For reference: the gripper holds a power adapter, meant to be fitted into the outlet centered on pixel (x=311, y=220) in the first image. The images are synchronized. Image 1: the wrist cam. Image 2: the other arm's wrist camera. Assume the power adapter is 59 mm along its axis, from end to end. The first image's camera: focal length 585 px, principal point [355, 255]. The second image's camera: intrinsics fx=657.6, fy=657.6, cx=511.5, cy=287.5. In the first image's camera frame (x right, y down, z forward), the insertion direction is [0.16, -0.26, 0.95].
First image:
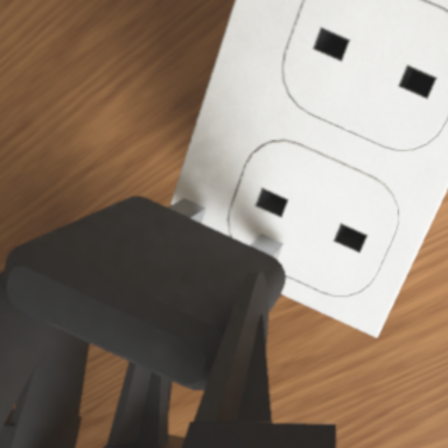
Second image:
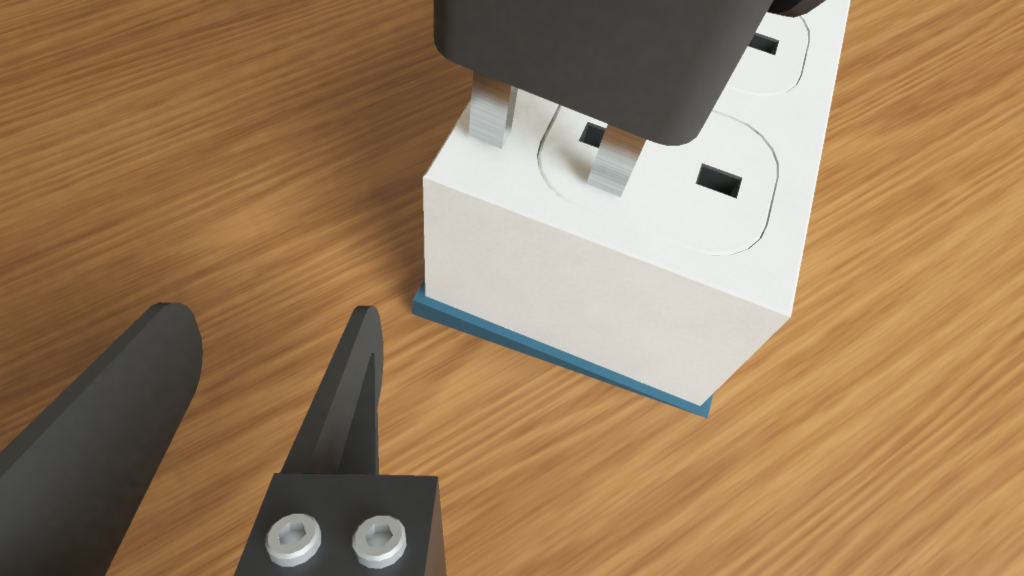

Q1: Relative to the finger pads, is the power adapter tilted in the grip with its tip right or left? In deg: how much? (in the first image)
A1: right, 8°

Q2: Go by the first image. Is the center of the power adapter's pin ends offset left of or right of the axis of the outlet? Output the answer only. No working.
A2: left

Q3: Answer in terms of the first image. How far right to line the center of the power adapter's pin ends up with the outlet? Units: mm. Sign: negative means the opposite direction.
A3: 20.7

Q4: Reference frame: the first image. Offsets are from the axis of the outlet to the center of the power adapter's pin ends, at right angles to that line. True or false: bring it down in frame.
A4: False

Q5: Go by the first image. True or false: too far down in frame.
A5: True

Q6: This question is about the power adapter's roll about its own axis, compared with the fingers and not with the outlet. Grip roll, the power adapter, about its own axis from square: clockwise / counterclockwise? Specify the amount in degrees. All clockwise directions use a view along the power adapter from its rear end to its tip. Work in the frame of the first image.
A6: clockwise, 22°

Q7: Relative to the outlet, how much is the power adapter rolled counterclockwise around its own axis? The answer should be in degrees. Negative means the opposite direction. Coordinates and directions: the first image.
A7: -1

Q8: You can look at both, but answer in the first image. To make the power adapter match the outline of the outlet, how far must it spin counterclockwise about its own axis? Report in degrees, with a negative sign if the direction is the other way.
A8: 1
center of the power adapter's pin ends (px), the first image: [232, 227]
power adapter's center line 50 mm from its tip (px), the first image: [134, 303]
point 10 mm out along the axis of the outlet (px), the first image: [301, 228]
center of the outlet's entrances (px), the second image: [660, 159]
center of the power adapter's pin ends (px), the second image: [547, 159]
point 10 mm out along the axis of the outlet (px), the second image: [678, 119]
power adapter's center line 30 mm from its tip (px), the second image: [582, 20]
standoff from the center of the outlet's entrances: 0.9 mm
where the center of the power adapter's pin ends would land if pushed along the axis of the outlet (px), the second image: [546, 163]
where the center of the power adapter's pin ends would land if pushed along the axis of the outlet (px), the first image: [233, 226]
